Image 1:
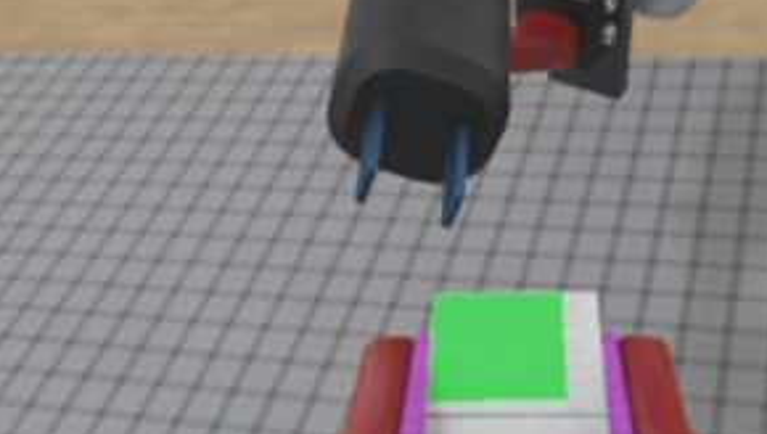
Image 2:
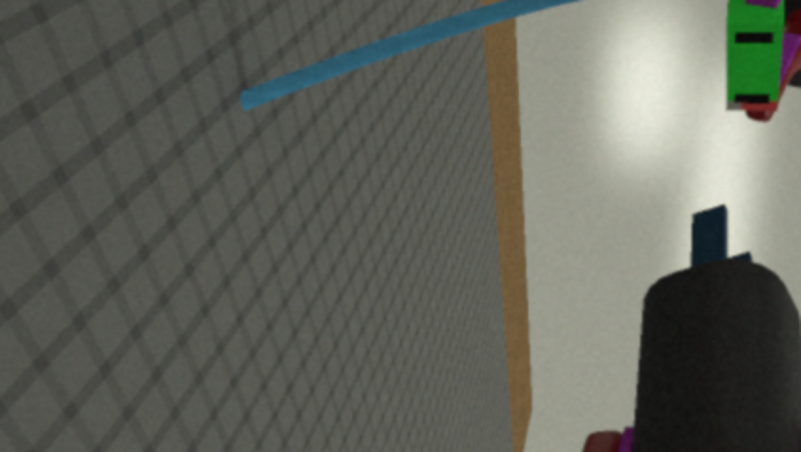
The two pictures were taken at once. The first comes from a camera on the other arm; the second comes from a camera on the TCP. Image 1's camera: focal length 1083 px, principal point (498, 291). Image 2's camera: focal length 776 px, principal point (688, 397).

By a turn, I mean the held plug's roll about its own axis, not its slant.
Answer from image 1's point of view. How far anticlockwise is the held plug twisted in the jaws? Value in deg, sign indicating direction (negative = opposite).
-22
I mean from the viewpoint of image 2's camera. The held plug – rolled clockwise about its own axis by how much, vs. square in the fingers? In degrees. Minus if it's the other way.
-22
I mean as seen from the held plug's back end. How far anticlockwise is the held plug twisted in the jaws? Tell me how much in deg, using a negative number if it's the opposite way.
+22
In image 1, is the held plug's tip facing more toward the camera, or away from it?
toward
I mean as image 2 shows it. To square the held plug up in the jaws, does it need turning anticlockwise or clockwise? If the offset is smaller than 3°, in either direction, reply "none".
clockwise
